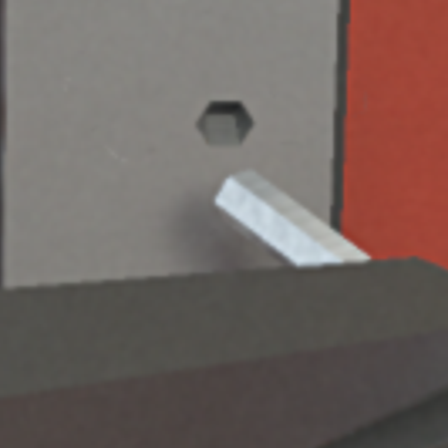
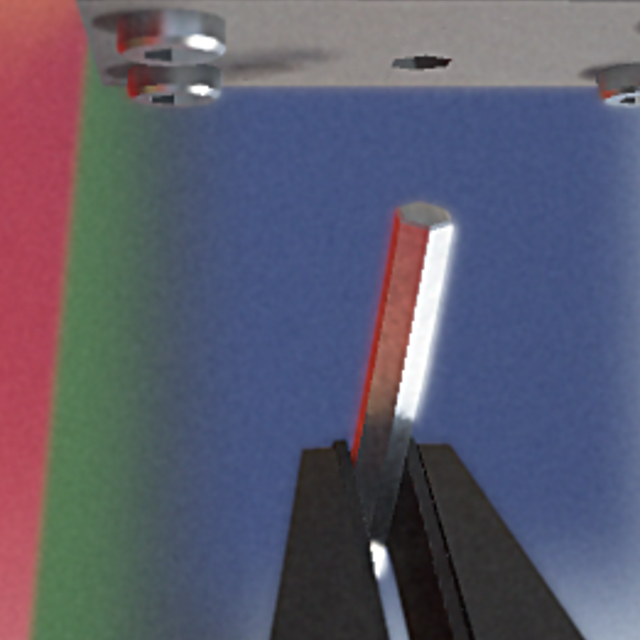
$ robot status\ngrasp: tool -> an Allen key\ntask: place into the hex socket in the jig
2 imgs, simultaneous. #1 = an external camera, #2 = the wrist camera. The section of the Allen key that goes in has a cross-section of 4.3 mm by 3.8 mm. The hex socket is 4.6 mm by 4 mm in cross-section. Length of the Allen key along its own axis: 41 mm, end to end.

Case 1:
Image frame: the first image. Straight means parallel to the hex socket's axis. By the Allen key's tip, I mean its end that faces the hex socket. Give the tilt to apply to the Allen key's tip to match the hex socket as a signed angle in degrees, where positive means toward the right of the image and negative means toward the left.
+33°
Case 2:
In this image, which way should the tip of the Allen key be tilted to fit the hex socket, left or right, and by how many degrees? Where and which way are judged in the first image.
Right, 33 degrees
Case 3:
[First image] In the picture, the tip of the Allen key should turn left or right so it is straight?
right
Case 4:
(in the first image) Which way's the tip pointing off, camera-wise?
Toward the camera.
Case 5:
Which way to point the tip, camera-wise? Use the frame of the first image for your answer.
Away from the camera.
